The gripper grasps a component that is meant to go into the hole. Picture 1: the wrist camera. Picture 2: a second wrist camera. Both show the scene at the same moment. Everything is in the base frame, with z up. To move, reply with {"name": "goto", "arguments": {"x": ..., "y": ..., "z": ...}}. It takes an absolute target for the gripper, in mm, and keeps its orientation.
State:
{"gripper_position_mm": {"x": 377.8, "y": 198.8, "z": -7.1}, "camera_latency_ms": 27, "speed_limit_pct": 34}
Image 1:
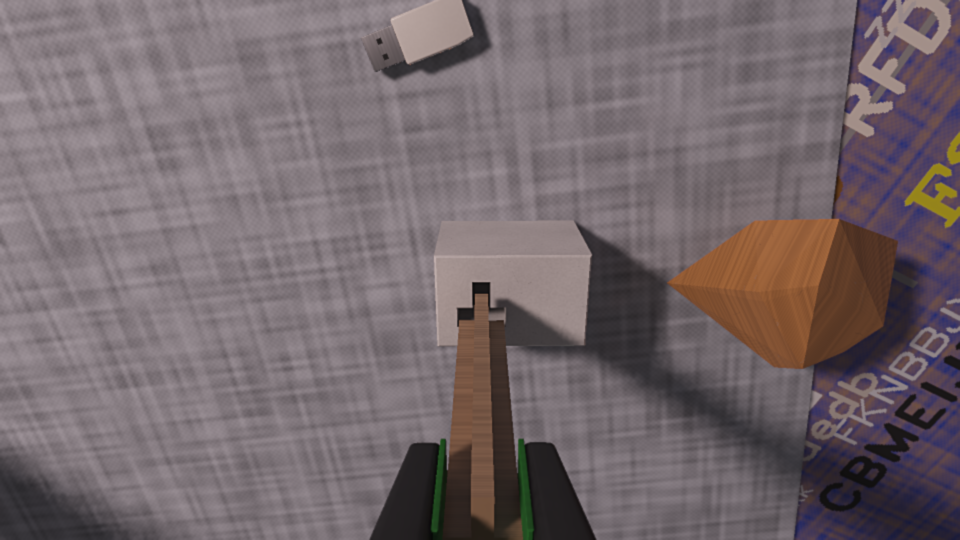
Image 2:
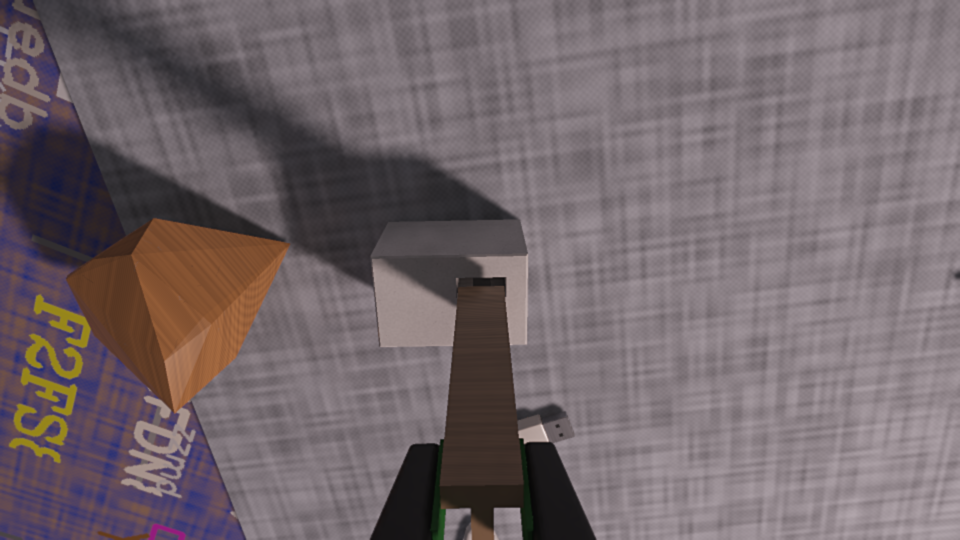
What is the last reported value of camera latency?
27 ms
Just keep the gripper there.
{"name": "goto", "arguments": {"x": 377.8, "y": 198.8, "z": -7.1}}
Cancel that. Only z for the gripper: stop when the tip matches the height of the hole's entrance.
{"name": "goto", "arguments": {"x": 377.8, "y": 198.8, "z": -13.5}}
